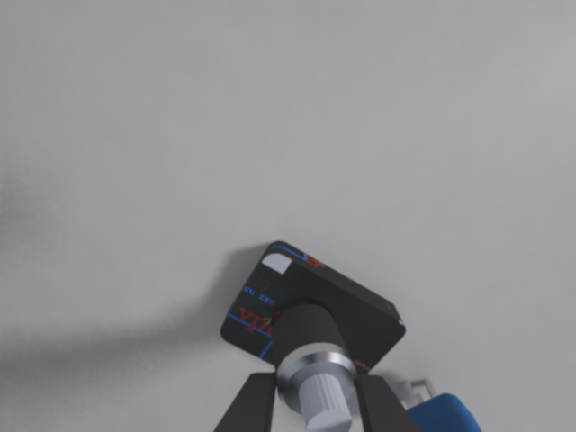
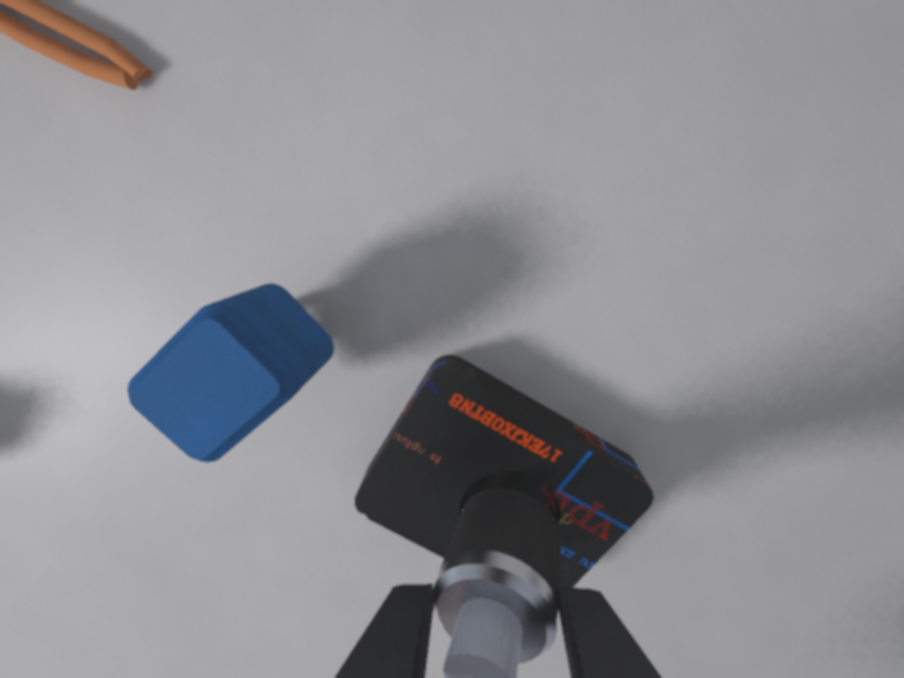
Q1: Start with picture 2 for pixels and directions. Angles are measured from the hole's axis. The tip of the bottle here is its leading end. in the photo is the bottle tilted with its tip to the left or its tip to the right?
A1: right
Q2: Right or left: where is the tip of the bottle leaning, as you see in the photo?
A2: right
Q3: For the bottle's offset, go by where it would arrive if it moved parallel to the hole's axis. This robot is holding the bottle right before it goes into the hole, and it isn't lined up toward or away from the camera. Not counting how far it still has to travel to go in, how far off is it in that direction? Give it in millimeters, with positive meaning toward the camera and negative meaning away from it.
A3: -0.9 mm
